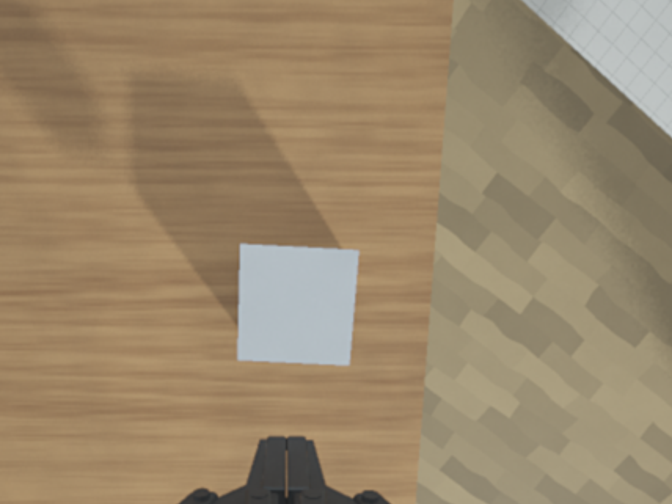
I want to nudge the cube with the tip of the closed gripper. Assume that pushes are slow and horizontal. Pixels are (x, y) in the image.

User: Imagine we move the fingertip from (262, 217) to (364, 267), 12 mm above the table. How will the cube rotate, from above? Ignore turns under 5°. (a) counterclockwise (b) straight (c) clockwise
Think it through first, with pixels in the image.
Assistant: In the image, it goes mostly right.
The center of mass is at (295, 301).
The push's line passes above the center of mass.
Pushing right, above the center of mass, turns it clockwise.
Answer: c
